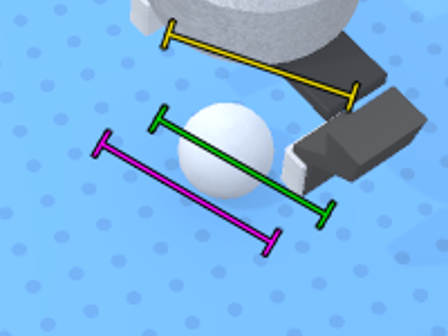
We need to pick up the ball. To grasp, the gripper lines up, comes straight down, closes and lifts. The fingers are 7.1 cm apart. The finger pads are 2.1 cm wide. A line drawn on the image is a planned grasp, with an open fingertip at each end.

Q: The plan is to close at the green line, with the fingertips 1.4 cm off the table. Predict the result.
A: It's held firmly, and lifts cleanly.
